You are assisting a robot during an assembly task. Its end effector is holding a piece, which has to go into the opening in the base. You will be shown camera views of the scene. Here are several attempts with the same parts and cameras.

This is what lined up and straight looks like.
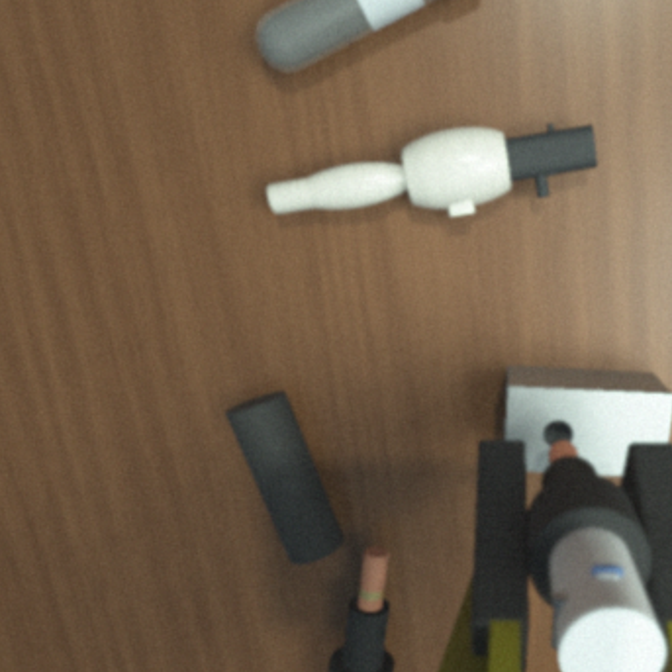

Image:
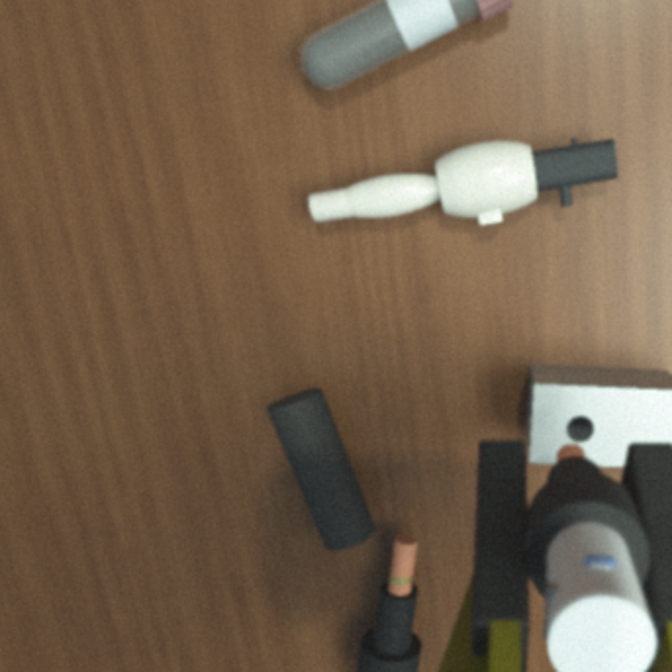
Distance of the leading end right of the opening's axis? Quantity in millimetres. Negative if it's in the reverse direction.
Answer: -3.4

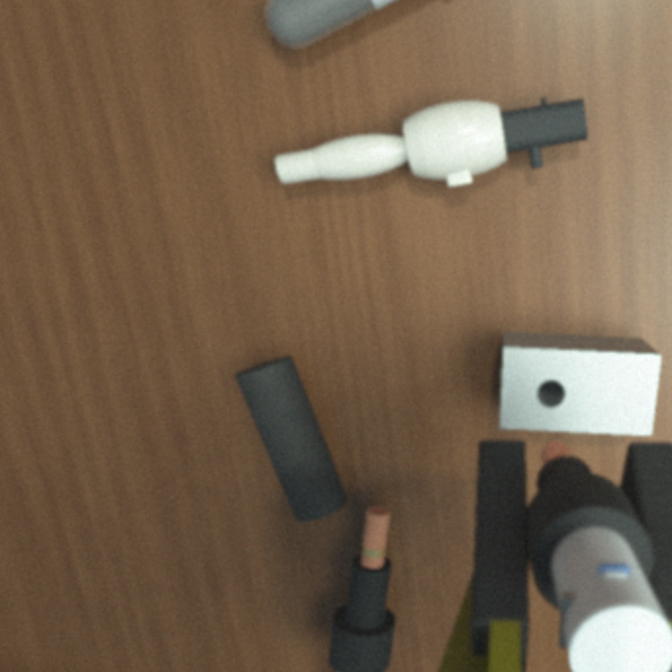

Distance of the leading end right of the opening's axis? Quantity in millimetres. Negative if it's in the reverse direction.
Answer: -2.0

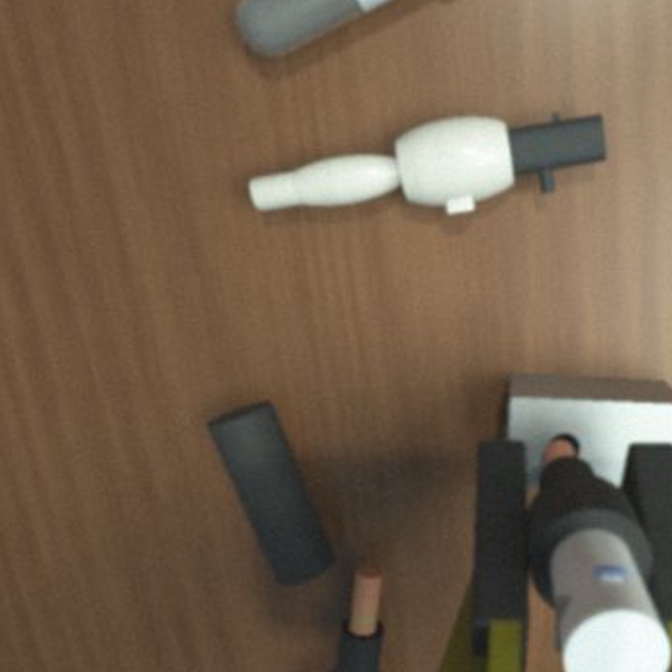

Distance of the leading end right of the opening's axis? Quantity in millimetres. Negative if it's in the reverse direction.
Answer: -1.2

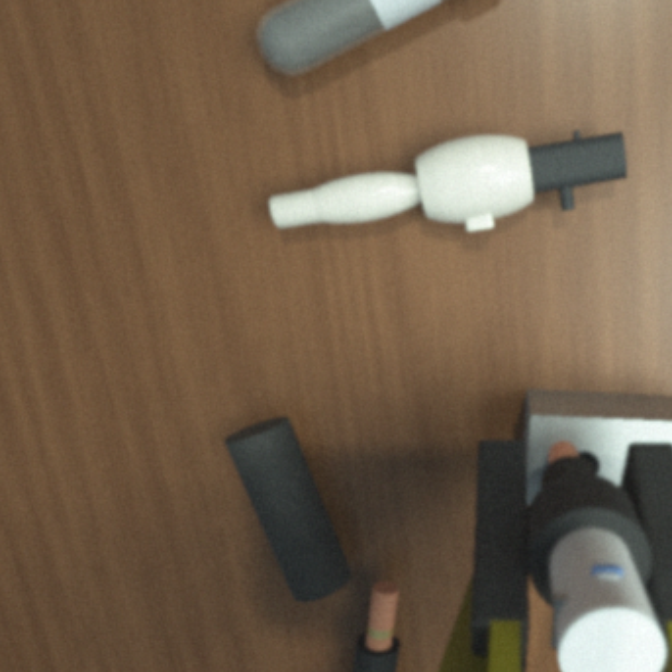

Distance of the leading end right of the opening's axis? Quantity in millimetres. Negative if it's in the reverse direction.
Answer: -3.1

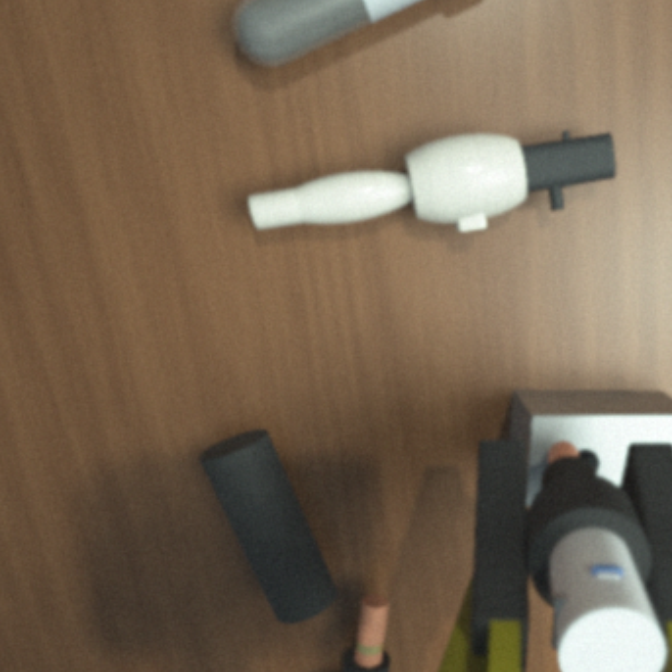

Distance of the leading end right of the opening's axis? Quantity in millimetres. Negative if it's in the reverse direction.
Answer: -4.3

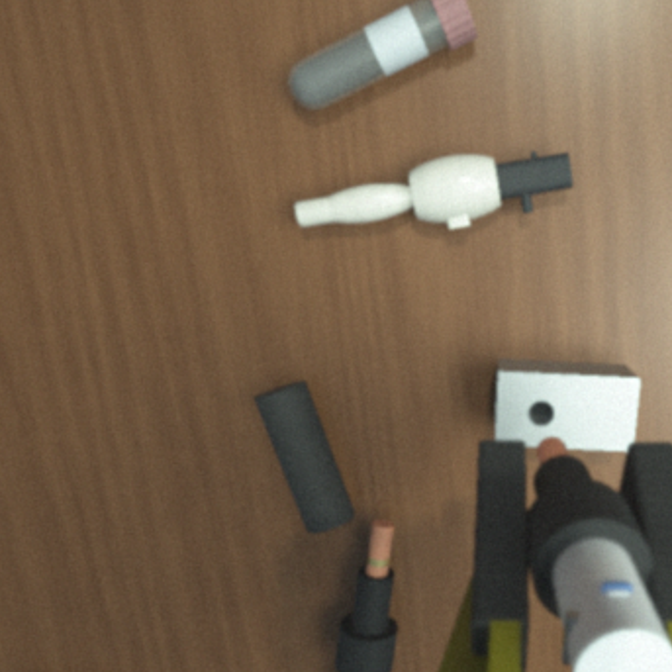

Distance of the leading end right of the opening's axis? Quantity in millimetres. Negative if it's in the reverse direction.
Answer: -0.1

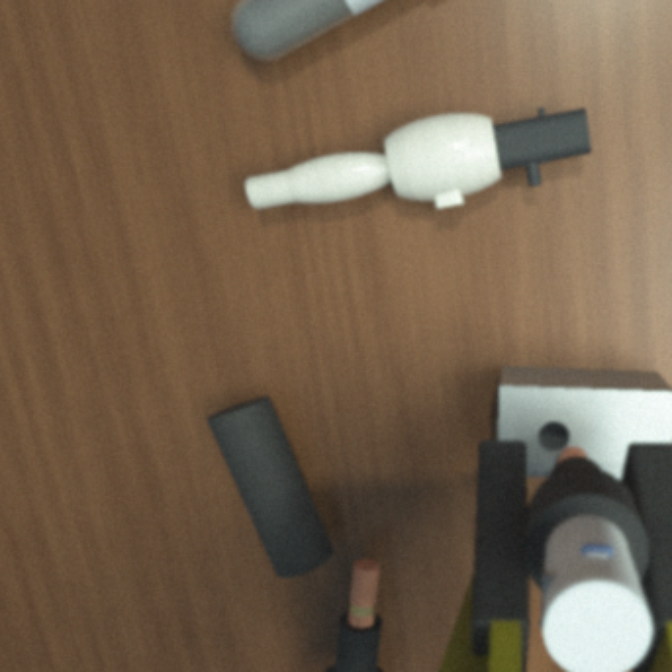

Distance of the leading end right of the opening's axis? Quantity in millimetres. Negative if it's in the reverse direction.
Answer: 2.8
